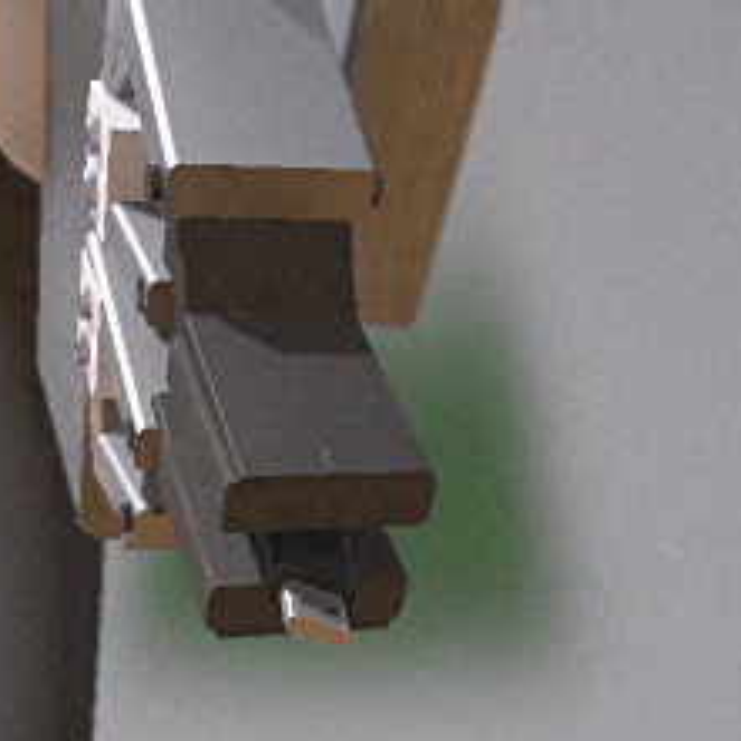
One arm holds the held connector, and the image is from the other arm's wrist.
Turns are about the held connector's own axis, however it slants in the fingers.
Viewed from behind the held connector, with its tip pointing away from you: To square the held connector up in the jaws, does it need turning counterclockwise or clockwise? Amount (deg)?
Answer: 18° clockwise

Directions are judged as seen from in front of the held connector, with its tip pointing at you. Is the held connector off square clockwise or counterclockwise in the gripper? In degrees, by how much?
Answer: 18° clockwise

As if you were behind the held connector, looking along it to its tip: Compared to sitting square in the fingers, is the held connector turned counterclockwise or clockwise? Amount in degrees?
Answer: 18° counterclockwise
